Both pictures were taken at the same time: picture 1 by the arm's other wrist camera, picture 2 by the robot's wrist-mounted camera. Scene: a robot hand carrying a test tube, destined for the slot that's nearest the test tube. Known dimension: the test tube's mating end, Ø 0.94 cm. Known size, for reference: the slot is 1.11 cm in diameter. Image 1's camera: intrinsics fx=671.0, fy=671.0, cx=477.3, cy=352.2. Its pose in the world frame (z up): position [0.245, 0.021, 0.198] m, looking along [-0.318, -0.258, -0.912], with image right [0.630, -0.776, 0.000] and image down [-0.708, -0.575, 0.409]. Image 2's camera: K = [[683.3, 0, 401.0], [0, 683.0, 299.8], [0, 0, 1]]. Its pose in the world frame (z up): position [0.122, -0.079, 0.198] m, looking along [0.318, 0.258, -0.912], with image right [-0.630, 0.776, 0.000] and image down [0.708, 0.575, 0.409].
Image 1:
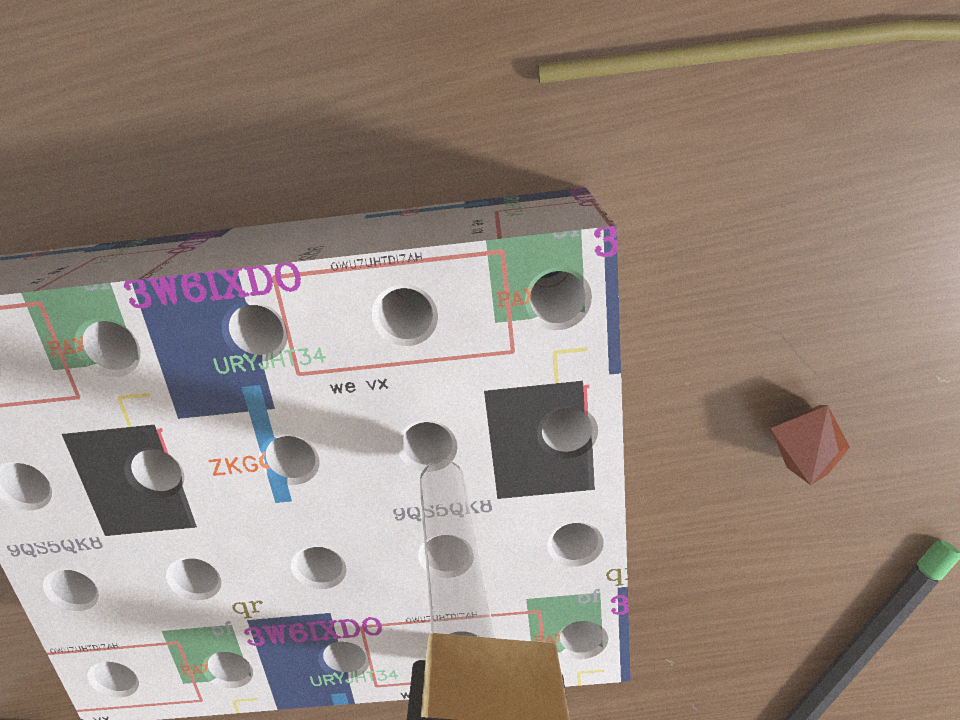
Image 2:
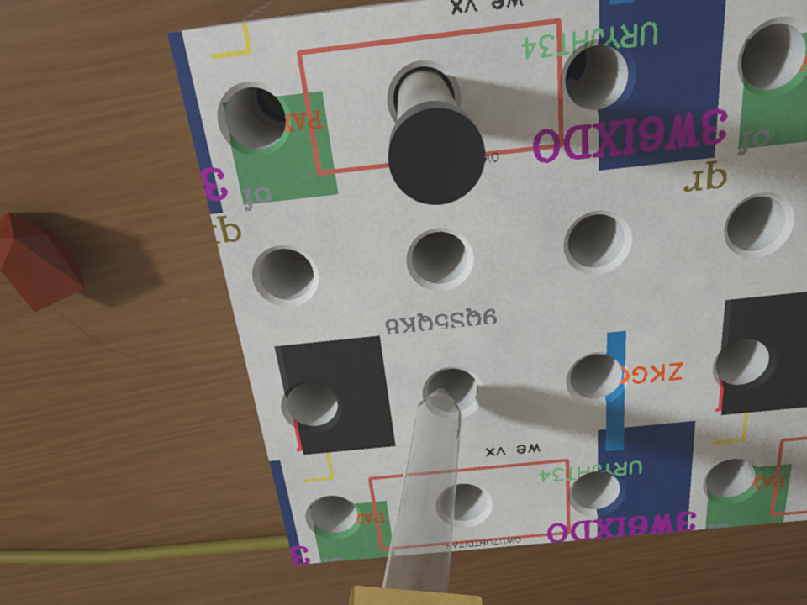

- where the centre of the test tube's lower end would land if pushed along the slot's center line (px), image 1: (439, 452)
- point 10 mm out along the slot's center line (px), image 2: (456, 419)
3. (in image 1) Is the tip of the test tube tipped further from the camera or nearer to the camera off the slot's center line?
further
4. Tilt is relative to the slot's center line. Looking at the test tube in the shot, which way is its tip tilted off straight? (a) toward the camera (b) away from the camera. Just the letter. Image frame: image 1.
b
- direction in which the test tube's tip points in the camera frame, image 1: [-0.12, -0.39, 0.91]
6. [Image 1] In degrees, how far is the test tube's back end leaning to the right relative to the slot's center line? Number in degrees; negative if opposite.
7
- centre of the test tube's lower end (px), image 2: (441, 392)
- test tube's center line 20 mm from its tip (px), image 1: (446, 514)
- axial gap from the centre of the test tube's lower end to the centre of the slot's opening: 2.3 mm
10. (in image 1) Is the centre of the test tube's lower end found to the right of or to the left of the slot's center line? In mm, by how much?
2.9 mm right
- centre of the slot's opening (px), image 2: (453, 393)
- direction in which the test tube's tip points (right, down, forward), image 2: [0.12, -0.42, 0.90]
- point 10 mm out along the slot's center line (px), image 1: (423, 472)
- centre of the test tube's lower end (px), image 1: (439, 458)
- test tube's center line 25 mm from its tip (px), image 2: (431, 469)
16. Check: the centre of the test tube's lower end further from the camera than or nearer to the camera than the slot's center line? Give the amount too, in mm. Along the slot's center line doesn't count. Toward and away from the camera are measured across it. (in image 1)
1.3 mm further
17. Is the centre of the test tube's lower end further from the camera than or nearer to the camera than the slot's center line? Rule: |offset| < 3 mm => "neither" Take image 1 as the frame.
neither
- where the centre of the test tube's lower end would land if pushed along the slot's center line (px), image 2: (440, 387)
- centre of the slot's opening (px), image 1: (427, 446)
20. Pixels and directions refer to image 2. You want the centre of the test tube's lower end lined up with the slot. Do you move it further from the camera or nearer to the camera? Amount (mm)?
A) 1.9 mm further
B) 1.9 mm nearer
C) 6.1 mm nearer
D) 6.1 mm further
A
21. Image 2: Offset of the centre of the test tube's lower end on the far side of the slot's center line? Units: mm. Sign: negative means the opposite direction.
-1.9
